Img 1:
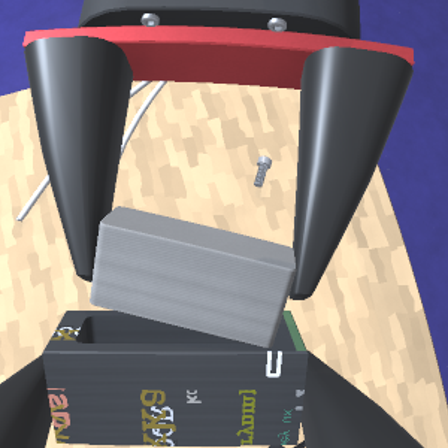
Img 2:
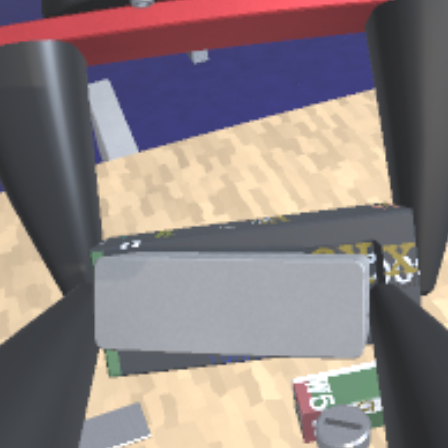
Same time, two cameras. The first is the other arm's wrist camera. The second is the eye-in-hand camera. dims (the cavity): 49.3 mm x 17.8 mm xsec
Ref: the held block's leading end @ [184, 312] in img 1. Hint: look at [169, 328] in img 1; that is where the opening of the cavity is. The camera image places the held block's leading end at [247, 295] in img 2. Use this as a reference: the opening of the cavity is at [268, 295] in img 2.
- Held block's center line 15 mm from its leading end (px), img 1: [195, 261]
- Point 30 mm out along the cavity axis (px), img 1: [167, 220]
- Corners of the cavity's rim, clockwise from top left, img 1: [86, 315], [256, 315], [263, 343], [73, 343]
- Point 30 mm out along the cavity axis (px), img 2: [276, 324]
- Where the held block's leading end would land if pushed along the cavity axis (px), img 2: [247, 290]
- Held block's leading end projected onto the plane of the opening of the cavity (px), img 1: [184, 331]
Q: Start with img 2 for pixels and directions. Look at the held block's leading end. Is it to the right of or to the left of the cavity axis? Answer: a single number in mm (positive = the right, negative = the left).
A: -4.3
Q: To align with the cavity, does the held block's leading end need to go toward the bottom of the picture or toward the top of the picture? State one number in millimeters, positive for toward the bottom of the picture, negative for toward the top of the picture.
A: 1.1
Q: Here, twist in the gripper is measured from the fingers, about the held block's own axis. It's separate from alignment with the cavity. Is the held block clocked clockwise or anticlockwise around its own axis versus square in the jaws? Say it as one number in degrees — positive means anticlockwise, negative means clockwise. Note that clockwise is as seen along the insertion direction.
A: 0
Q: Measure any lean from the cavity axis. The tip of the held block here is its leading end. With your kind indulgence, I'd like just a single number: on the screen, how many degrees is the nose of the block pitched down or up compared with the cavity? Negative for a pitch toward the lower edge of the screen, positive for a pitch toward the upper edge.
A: -4°
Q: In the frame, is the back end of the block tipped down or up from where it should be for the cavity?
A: up
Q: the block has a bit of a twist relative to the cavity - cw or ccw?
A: cw
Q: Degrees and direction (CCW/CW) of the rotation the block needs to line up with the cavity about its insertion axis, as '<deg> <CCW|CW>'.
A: 7 CCW
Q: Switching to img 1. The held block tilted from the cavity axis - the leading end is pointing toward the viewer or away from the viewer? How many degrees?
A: 6 degrees away
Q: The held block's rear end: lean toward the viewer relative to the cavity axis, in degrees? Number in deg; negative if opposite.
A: 6
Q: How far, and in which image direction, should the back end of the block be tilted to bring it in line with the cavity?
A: 11° to the left
